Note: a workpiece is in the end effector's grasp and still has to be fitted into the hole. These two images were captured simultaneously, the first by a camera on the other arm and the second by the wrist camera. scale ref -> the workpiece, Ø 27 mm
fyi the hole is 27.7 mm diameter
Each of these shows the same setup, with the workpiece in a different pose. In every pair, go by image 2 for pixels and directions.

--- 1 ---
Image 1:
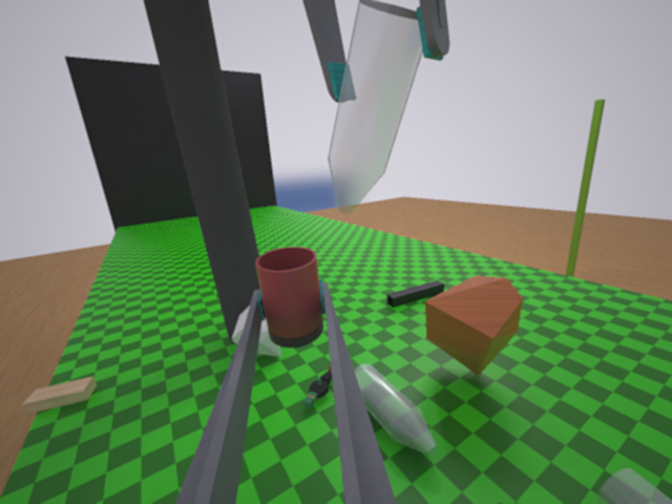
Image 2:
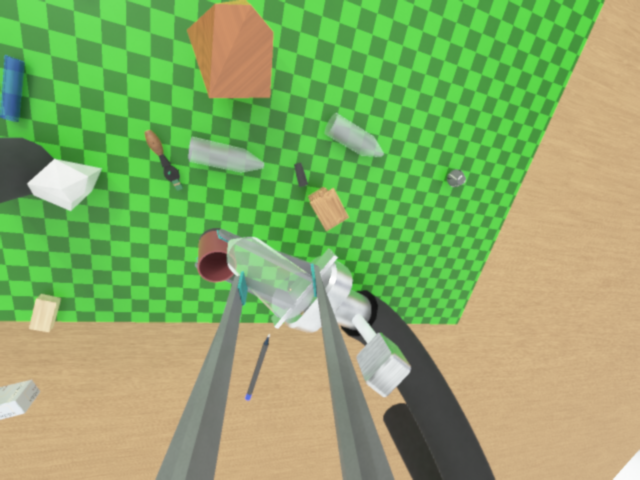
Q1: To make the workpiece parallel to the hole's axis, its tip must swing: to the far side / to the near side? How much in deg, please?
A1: Near side, 4.0°

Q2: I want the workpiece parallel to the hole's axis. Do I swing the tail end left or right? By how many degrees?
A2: Left, 19.2°

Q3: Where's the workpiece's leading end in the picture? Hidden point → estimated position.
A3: (232, 243)

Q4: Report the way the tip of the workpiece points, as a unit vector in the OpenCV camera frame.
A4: [-0.62, -0.33, 0.71]

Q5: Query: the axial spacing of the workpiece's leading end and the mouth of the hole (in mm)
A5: 19 mm

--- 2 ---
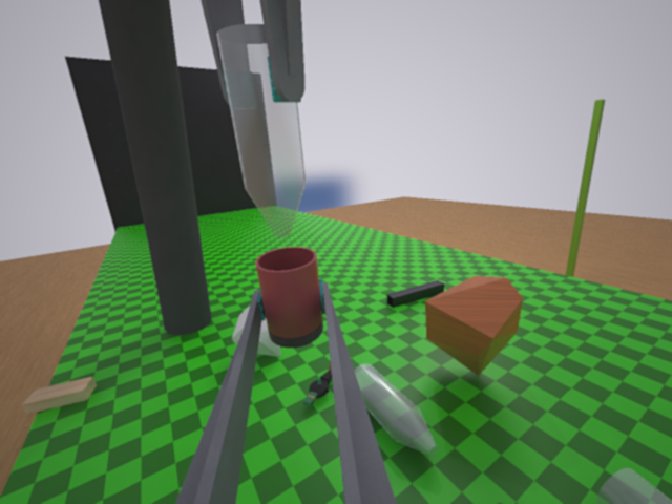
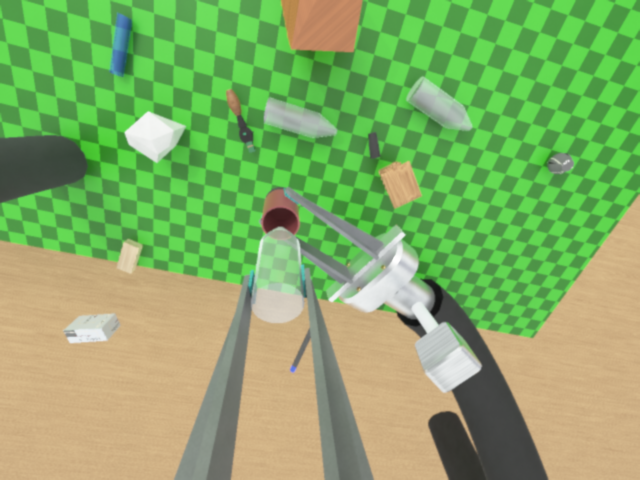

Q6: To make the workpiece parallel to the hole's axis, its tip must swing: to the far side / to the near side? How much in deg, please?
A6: 0.0°

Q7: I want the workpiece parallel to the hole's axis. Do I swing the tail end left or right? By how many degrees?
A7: 0.0°

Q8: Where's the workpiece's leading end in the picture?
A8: (280, 230)

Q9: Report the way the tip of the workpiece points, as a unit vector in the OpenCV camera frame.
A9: [-0.10, -0.49, 0.86]

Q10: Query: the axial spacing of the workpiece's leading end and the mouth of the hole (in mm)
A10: 12 mm

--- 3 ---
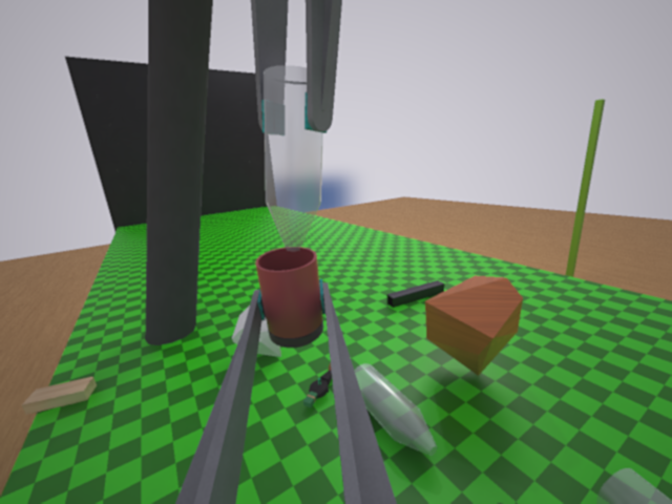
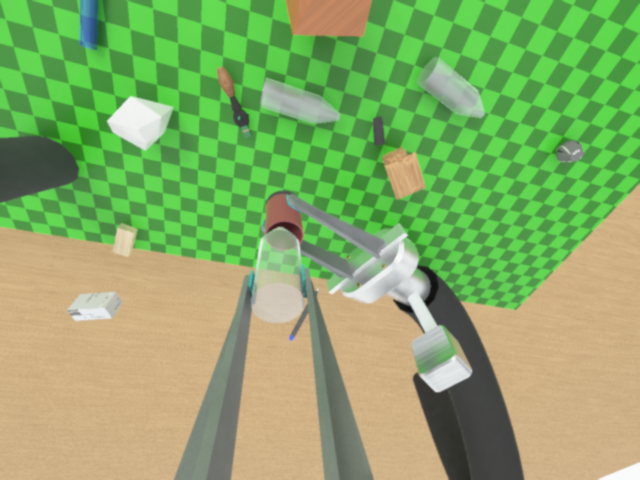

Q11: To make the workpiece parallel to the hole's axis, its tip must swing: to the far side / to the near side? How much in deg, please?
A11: Near side, 10.5°

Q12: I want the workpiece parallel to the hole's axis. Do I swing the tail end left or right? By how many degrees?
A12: Right, 1.6°

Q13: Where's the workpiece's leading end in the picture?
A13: (280, 230)

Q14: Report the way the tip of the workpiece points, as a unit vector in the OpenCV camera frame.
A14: [-0.10, -0.49, 0.86]

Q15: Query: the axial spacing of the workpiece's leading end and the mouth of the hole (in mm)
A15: 2 mm

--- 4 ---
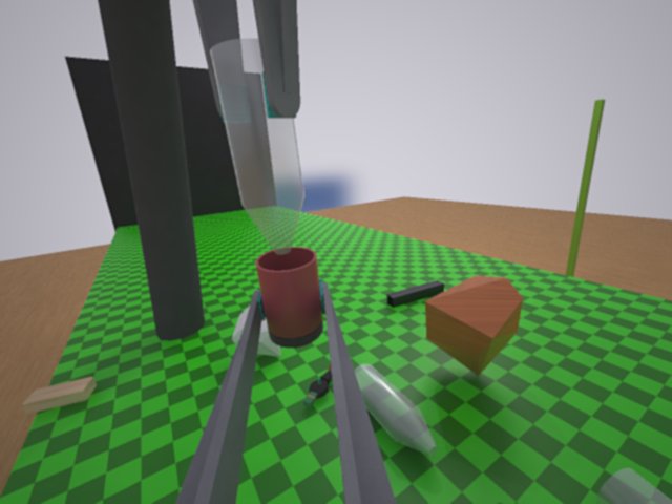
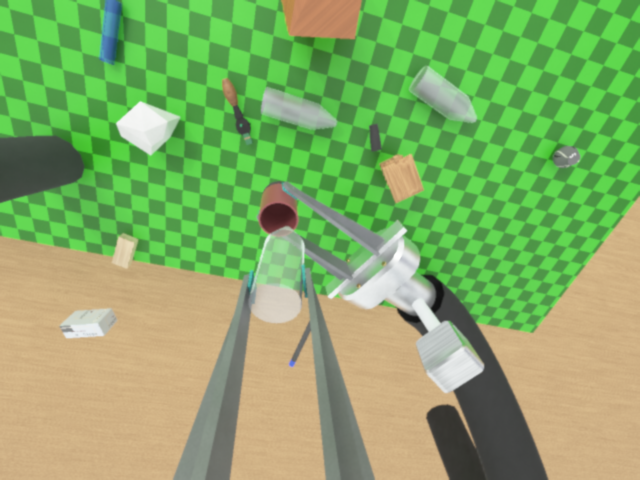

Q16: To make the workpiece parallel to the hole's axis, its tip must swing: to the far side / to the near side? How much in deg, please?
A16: Near side, 1.1°

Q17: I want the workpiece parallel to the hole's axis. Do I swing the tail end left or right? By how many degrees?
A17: Right, 4.9°

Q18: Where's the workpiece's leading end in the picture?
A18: (287, 230)

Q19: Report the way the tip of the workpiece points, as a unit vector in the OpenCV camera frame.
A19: [-0.02, -0.50, 0.87]

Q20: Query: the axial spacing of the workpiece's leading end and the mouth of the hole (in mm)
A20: 7 mm

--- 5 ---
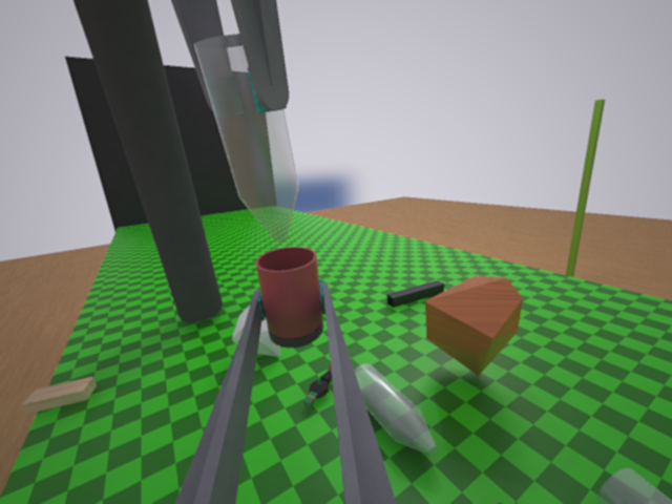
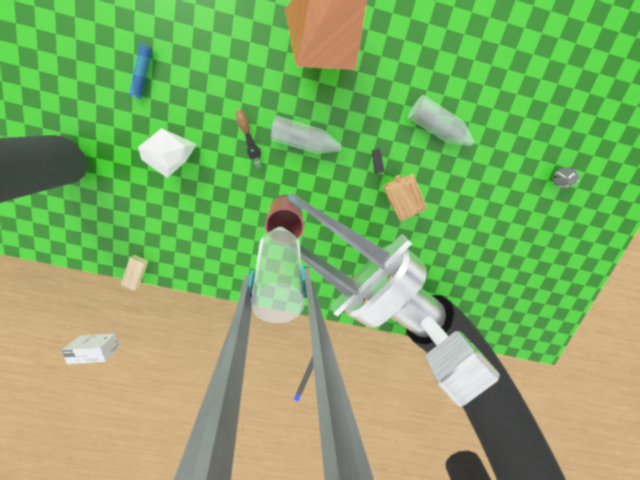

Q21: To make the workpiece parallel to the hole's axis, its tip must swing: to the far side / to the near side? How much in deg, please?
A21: Far side, 6.5°

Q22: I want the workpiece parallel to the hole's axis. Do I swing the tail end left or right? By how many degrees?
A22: Left, 2.3°

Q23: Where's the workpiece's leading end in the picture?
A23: (280, 230)

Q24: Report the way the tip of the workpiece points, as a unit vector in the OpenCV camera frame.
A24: [-0.10, -0.49, 0.86]

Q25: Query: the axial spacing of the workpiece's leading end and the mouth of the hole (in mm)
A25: 10 mm
